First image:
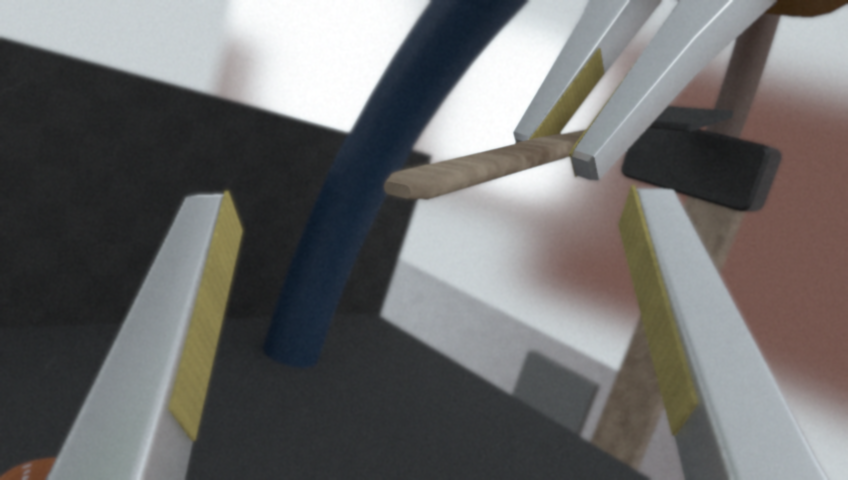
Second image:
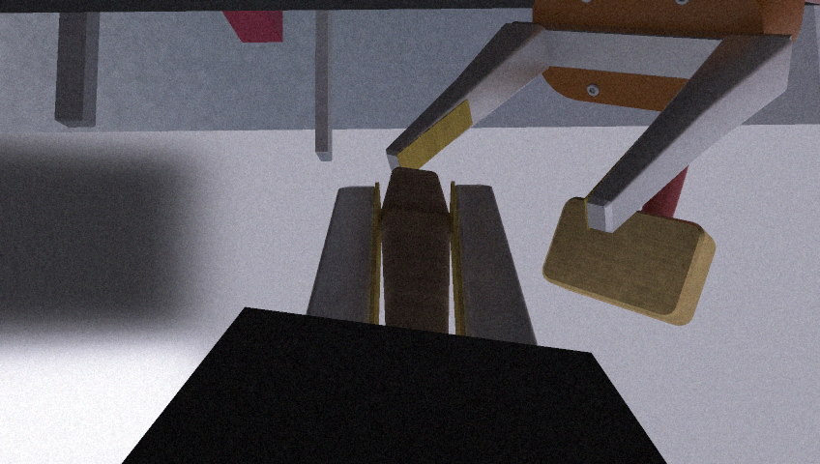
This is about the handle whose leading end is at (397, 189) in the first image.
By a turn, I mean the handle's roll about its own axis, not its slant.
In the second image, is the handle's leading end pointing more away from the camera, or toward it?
away

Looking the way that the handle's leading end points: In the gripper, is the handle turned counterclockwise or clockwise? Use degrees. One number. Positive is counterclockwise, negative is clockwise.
-9

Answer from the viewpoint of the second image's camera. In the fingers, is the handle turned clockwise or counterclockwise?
clockwise

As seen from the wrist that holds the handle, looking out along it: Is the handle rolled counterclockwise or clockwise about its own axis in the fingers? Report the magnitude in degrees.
9° clockwise

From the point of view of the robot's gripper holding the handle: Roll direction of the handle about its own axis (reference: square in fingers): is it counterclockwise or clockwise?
clockwise
